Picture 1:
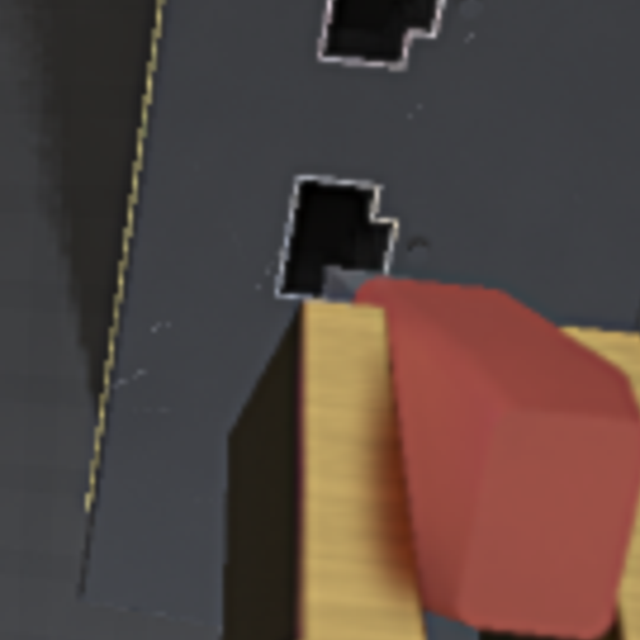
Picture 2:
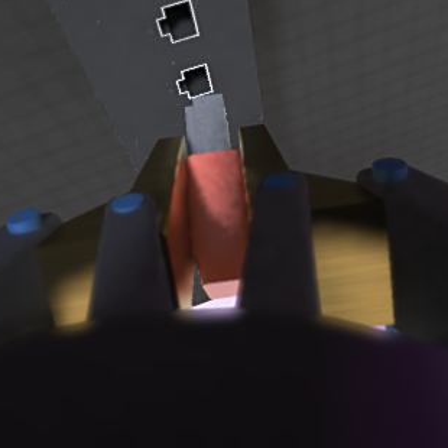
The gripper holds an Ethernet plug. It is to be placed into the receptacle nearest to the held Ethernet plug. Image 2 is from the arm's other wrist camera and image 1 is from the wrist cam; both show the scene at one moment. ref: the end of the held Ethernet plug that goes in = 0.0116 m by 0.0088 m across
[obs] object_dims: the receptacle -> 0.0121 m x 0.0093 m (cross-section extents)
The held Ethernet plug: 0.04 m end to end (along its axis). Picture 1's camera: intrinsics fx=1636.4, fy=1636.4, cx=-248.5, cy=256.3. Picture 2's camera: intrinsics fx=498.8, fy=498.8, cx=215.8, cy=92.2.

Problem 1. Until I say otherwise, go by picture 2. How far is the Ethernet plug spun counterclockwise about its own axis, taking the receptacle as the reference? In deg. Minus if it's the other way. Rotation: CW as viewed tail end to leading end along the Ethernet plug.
-1
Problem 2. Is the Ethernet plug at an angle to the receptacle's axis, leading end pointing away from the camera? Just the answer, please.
No
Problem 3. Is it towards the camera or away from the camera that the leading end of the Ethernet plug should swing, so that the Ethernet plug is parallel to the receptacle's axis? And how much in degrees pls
7° away
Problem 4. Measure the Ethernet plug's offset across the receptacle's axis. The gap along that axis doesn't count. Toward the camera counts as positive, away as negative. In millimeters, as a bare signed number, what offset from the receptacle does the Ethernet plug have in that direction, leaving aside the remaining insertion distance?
-2
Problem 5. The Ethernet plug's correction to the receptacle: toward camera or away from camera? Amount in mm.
Toward camera, 2 mm.
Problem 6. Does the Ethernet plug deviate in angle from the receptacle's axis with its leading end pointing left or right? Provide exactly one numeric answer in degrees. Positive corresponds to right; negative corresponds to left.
11
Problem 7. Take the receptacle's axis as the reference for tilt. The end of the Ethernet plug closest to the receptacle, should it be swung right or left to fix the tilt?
It should be swung left.
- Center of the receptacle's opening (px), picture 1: [326, 241]
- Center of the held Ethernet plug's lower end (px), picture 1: [353, 339]
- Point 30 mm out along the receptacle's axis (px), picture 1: [348, 359]
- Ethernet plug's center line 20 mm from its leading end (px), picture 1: [437, 417]
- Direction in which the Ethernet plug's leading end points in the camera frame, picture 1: [0.07, -0.22, 0.97]
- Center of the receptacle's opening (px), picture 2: [180, 21]
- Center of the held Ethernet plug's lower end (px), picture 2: [210, 108]
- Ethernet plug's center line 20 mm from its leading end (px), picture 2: [219, 189]
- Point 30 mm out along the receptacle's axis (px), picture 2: [209, 102]
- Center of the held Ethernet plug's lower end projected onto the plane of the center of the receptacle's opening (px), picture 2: [181, 26]
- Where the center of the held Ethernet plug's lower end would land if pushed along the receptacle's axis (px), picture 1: [331, 224]
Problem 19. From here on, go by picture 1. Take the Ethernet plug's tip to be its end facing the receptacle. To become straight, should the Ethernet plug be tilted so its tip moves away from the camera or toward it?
It should be tilted so its tip moves toward the camera.
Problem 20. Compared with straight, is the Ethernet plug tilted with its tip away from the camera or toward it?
It's tilted with its tip away from the camera.
